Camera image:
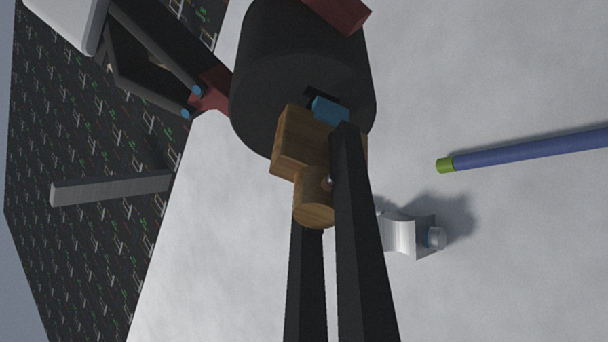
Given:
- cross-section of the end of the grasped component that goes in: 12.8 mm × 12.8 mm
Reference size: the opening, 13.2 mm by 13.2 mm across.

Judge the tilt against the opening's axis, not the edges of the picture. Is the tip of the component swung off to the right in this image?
Yes.
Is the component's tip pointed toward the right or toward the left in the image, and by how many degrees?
Toward the right, 6°
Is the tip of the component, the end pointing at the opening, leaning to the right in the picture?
Yes
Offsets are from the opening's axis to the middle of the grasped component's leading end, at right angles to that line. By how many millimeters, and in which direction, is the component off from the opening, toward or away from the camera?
2.0 mm away from the camera
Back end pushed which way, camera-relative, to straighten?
Toward the camera.
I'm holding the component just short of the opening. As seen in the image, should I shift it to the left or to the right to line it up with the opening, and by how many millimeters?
To the left, 3.3 mm
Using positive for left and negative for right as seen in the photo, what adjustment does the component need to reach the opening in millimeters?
+3.3 mm
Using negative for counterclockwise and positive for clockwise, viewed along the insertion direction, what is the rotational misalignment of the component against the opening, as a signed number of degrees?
-3°
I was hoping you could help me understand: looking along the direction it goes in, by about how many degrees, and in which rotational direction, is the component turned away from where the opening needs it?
3° counterclockwise
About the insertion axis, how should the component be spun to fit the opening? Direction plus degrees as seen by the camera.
CW 3°
